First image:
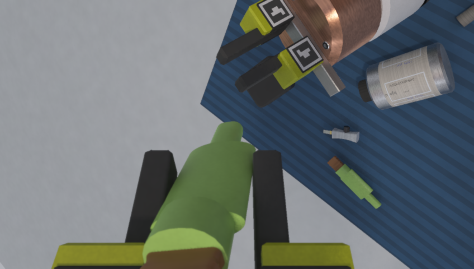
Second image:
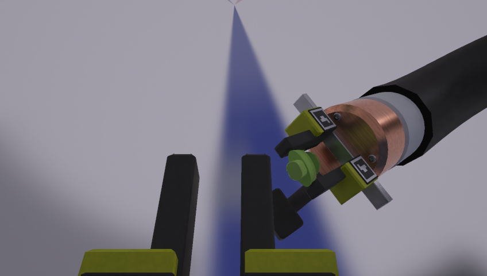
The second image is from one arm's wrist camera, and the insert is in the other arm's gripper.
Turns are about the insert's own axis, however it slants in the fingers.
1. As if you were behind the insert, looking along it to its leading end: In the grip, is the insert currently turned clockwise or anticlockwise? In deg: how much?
Anticlockwise, 11°
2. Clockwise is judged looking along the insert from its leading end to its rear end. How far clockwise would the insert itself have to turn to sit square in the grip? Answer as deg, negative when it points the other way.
-11
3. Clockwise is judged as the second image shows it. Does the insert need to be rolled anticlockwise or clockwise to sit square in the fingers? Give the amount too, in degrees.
Anticlockwise, 11°
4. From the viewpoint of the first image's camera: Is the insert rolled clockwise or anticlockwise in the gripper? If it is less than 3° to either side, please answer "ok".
Anticlockwise
